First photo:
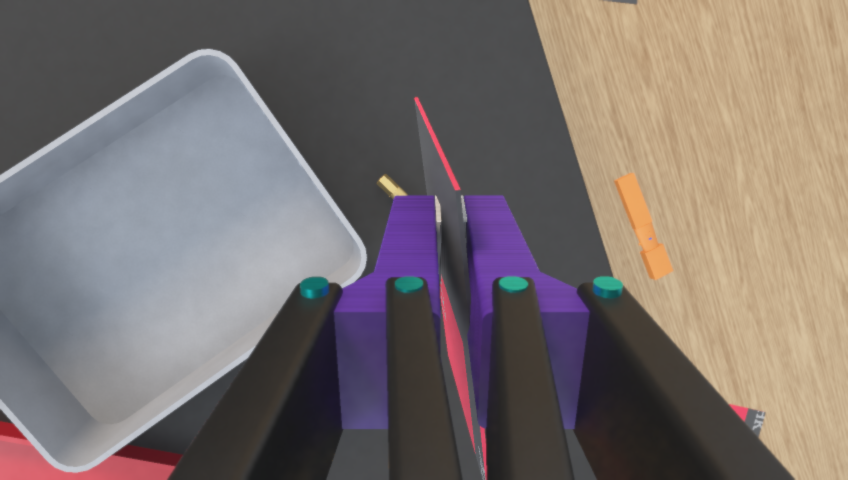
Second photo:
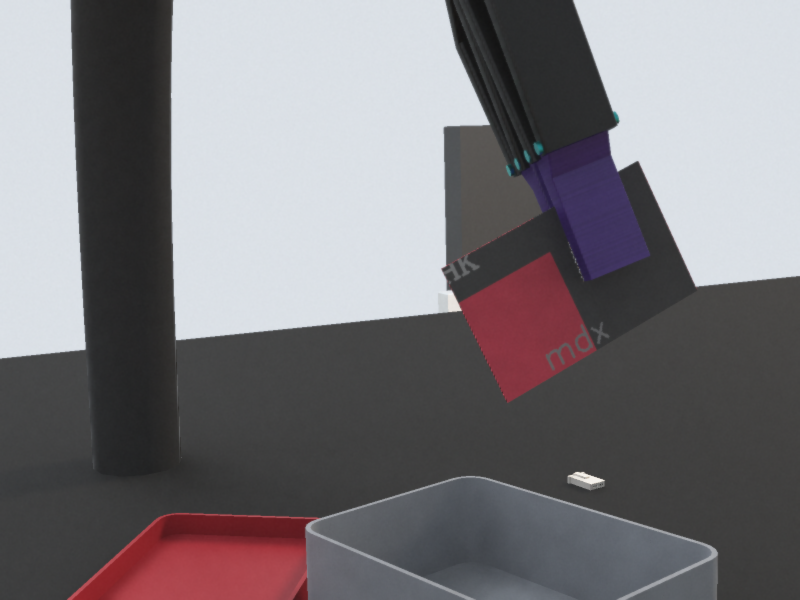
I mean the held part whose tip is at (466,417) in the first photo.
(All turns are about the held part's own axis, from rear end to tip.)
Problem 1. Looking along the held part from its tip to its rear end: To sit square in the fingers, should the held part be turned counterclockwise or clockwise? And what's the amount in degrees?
counterclockwise, 9 degrees
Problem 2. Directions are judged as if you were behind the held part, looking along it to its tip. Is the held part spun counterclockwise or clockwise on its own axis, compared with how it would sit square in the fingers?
counterclockwise
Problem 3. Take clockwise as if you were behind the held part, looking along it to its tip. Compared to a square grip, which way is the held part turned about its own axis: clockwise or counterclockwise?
counterclockwise
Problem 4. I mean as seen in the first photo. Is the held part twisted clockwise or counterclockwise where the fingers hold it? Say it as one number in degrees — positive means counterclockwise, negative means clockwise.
9
